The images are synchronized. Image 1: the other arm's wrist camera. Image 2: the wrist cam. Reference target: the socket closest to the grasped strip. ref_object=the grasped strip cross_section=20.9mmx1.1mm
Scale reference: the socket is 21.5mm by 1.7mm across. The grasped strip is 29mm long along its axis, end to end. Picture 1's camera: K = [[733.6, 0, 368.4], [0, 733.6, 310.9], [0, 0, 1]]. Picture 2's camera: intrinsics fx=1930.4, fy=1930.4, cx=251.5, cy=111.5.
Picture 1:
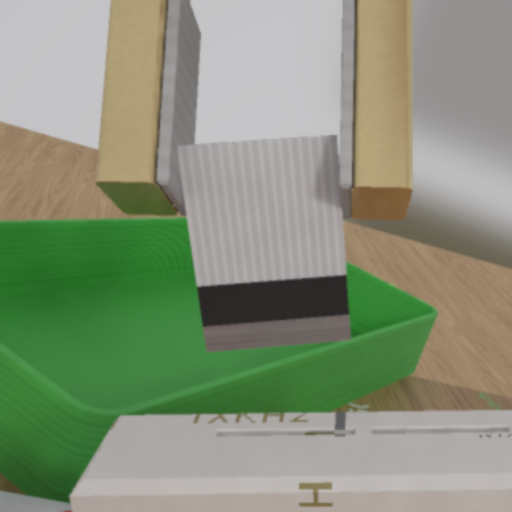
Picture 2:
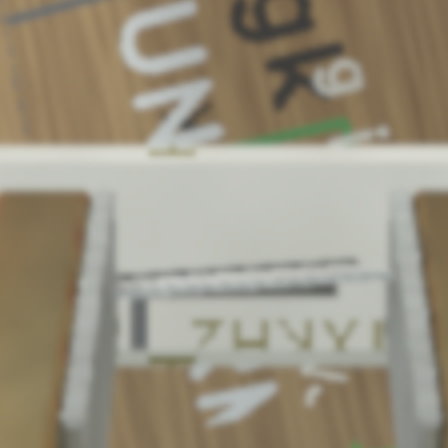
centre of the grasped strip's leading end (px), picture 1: (279, 344)
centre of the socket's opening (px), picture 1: (285, 431)
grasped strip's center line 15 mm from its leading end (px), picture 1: (268, 245)
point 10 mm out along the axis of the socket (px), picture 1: (282, 373)
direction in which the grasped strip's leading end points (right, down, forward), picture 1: [0.05, 0.93, 0.36]
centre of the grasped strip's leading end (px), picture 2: (229, 271)
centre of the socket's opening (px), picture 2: (227, 289)
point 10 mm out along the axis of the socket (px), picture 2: (228, 294)
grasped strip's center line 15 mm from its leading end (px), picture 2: (242, 277)
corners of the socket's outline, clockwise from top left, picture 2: (116, 280), (337, 280), (337, 297), (116, 297)
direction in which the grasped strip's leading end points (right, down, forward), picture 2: [-0.08, 0.05, 1.00]
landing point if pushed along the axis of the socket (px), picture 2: (226, 265)
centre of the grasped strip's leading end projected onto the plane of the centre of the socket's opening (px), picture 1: (284, 439)
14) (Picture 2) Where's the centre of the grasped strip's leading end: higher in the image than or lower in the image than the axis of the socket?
higher
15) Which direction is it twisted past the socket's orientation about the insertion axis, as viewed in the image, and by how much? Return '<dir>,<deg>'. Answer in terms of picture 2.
counterclockwise,4
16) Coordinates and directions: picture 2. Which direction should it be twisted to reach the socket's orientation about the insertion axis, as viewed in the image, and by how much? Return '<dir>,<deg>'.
clockwise,4
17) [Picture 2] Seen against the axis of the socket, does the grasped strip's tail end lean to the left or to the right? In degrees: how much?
right, 3°
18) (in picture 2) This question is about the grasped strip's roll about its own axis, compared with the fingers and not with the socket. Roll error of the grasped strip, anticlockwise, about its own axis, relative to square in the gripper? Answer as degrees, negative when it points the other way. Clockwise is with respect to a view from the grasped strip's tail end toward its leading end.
4
